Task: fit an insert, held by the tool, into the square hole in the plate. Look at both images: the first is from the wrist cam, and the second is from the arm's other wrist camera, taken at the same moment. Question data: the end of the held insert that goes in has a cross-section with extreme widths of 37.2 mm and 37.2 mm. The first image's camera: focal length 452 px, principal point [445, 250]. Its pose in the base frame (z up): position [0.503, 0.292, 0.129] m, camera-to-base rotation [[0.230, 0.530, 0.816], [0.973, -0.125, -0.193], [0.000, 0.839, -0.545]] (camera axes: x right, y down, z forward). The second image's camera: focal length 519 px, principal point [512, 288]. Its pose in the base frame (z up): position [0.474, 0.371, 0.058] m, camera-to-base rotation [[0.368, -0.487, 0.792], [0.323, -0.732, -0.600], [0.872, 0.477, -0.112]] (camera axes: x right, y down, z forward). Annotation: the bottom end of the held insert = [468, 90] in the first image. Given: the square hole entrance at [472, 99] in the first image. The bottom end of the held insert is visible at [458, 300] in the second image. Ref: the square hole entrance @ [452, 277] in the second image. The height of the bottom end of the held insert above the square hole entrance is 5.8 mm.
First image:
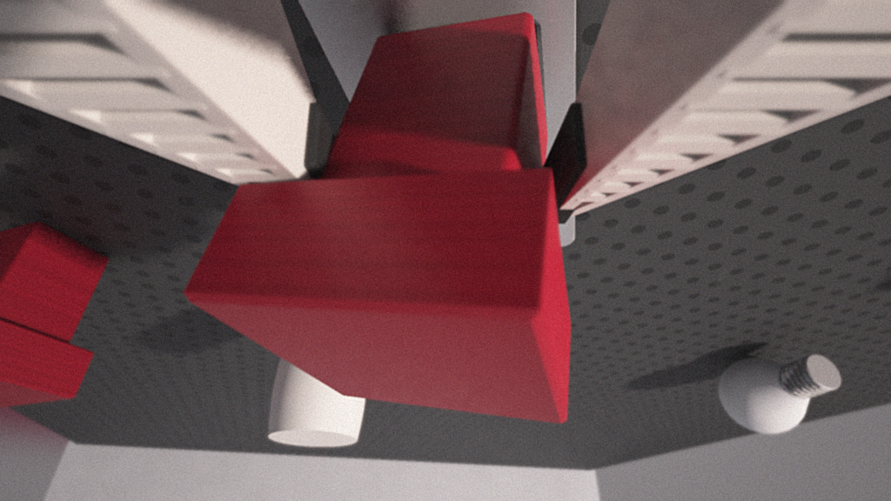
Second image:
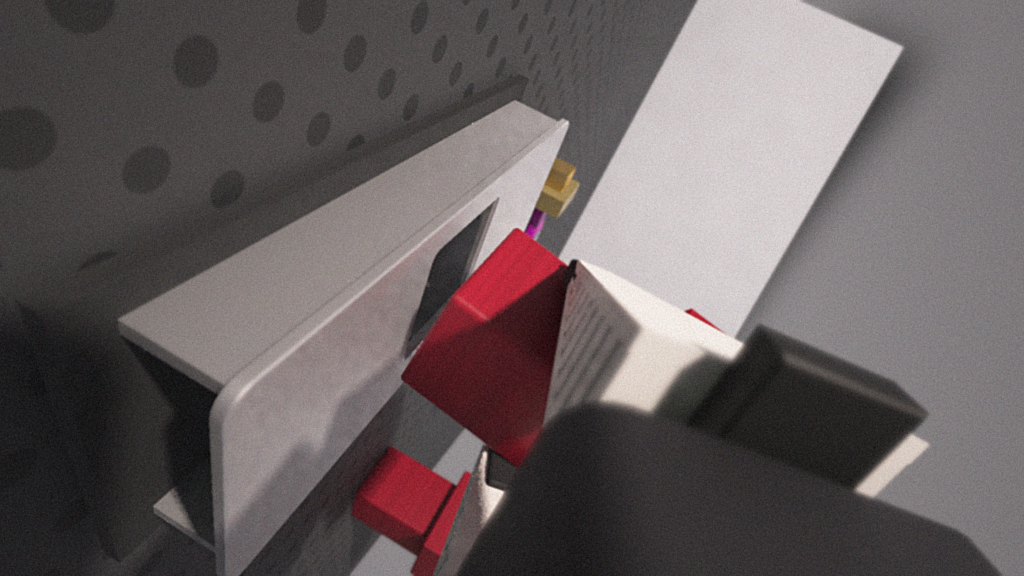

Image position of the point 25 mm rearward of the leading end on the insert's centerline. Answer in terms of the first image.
[451, 163]
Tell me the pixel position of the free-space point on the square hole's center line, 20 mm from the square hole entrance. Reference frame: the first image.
[474, 151]
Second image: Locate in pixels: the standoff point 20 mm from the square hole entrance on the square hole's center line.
[514, 311]
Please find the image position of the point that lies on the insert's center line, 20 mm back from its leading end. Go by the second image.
[518, 346]
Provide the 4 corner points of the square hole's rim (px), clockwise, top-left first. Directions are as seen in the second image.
[436, 255], [499, 198], [464, 292], [403, 360]
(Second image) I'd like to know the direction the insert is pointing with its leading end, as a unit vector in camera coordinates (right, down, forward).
[-0.80, -0.60, 0.00]
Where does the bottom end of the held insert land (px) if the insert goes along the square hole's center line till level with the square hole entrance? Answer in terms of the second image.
[439, 290]
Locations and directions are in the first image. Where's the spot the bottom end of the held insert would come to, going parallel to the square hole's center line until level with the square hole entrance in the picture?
[467, 76]
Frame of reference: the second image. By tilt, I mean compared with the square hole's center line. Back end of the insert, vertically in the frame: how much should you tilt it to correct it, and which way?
8°, up
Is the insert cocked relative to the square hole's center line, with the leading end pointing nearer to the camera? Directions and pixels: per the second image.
yes
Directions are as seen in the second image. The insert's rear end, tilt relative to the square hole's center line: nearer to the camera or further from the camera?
further
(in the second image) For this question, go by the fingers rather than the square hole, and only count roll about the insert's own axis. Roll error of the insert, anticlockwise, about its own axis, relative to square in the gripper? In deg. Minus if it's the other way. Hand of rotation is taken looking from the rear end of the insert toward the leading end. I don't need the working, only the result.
16
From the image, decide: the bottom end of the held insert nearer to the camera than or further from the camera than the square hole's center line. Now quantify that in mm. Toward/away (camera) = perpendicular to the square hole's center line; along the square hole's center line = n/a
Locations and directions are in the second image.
5.9 mm nearer
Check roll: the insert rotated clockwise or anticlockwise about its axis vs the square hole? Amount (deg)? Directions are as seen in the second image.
3 degrees anticlockwise
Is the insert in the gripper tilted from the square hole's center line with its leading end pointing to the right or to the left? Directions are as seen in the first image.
right
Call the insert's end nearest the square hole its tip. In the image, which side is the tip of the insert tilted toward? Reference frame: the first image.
Right
